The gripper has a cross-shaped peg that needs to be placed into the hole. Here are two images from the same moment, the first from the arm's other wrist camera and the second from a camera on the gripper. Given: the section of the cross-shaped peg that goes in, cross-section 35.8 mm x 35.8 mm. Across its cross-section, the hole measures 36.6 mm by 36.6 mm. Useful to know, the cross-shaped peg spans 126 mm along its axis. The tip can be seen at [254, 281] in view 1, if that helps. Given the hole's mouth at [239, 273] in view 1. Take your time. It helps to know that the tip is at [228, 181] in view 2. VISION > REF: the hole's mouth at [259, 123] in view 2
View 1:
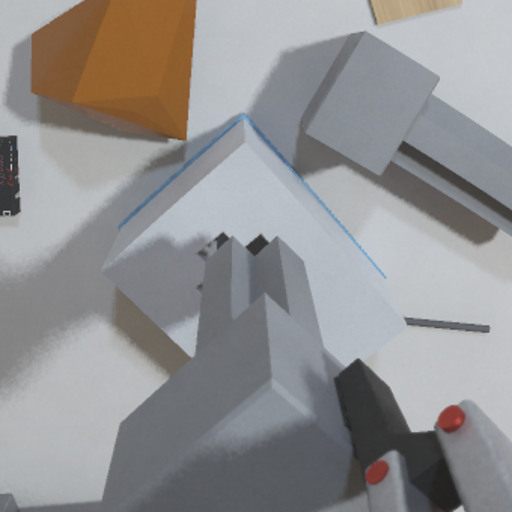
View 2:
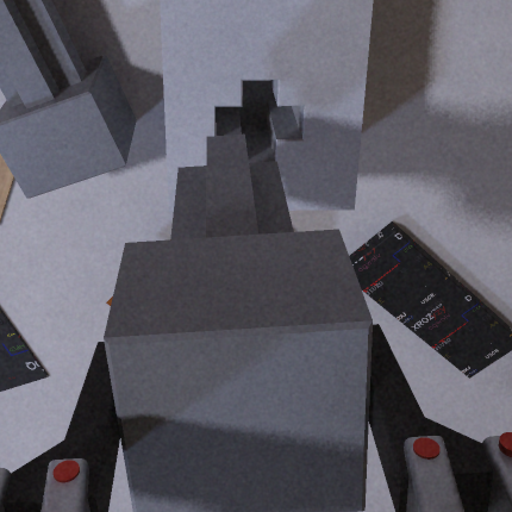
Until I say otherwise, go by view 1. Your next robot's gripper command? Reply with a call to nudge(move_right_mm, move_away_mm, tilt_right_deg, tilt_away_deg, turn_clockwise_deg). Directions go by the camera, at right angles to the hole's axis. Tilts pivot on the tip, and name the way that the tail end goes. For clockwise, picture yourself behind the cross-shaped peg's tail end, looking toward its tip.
nudge(-5.9, 14.5, 0, 0, 3)
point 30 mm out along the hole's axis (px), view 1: [239, 303]
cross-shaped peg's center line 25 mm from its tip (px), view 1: [256, 311]
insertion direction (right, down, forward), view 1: [-0.03, -0.43, 0.90]
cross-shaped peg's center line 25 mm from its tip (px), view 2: [230, 211]
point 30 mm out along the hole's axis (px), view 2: [264, 149]
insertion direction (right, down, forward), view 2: [-0.02, -0.44, 0.90]
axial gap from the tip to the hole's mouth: 43 mm
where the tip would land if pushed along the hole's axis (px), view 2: [226, 140]
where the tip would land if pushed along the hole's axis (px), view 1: [252, 241]
